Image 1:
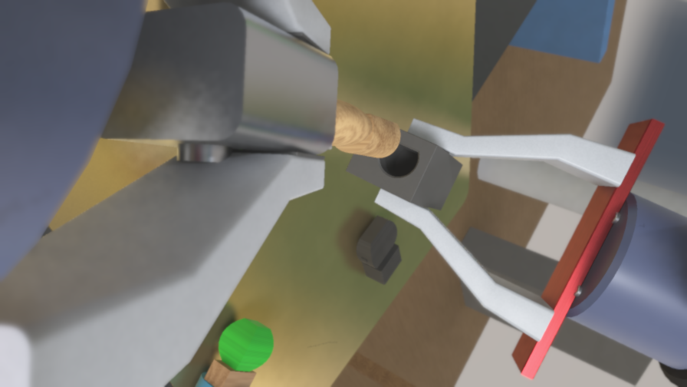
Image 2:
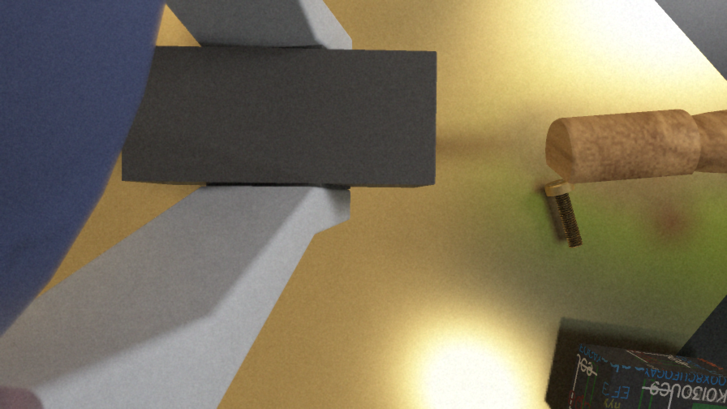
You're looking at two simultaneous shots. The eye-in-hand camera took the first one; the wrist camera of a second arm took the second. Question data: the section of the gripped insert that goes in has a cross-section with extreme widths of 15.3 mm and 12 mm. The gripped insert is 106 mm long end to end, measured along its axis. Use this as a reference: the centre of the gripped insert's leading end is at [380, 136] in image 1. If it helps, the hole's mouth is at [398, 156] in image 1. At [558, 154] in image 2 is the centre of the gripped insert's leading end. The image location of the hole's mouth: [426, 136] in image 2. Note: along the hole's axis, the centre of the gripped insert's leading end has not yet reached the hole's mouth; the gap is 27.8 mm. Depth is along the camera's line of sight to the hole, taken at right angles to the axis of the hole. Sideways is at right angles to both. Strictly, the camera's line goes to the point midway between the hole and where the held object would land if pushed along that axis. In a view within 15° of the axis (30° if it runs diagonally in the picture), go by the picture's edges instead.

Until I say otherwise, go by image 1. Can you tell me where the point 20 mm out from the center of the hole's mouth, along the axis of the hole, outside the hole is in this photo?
[382, 148]
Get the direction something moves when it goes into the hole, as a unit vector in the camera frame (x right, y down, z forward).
[0.38, 0.08, 0.92]
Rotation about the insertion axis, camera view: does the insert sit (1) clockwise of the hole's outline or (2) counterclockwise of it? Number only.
2
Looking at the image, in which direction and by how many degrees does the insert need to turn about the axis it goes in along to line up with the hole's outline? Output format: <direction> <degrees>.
clockwise 22
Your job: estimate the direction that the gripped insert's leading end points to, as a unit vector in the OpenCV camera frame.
[0.42, 0.00, 0.91]
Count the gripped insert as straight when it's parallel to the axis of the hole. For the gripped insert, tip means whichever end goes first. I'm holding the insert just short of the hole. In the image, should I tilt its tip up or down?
Down
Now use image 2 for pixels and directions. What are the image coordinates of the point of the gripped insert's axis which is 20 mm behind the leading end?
[650, 147]
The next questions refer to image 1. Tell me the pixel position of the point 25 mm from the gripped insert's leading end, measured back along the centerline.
[351, 128]
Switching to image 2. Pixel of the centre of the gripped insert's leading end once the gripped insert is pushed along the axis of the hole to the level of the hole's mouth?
[426, 152]
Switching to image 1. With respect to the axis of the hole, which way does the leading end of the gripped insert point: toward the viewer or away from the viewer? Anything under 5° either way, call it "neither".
neither
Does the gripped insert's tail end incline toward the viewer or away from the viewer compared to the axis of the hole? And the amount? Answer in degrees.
0°
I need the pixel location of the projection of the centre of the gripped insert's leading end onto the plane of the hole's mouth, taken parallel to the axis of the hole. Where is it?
[402, 148]
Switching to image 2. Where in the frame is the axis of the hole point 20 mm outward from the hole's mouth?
[521, 137]
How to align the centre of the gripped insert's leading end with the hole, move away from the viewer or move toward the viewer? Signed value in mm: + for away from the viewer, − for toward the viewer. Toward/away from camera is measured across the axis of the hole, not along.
+0.6
